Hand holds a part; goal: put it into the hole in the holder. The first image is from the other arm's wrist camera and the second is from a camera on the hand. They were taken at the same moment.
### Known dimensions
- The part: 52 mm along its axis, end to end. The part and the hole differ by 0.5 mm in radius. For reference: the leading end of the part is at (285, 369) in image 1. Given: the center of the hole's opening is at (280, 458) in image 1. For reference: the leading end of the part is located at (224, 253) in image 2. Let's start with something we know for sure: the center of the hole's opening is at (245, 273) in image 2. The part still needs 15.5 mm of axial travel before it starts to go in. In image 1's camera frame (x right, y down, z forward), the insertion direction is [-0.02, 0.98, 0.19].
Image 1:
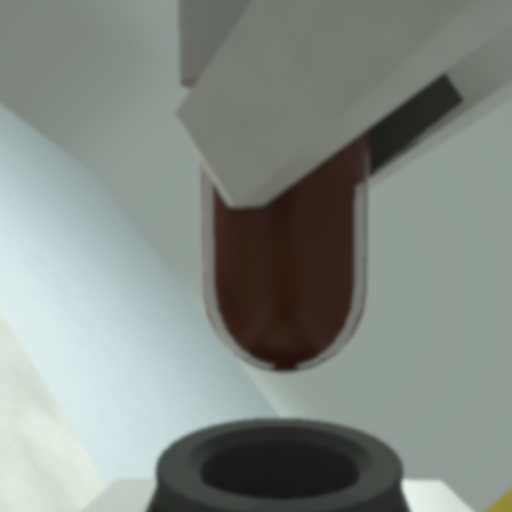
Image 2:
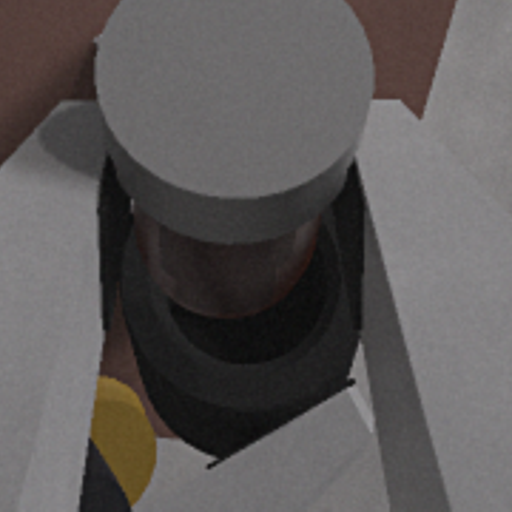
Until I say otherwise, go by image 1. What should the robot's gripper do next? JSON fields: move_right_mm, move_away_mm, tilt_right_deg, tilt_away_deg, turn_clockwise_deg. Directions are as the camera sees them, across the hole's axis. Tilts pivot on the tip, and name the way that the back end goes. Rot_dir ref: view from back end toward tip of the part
{"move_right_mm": -0.5, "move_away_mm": 3.7, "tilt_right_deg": 1, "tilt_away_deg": -2, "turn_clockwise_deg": 0}
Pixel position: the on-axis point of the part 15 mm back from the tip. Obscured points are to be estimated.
(284, 267)
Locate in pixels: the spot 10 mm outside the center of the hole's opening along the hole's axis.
(281, 397)
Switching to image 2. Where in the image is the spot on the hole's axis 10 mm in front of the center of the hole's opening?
(245, 250)
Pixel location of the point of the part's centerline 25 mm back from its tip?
(228, 176)
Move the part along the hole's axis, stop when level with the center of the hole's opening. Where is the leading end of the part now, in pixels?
(225, 287)
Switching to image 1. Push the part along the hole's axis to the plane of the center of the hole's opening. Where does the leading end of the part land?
(283, 468)
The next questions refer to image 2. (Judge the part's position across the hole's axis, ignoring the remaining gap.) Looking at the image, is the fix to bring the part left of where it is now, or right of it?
The fix is to bring it right.
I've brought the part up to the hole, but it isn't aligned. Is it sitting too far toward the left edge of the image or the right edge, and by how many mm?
The left edge, 3 mm
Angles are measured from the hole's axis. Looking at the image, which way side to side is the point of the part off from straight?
Left
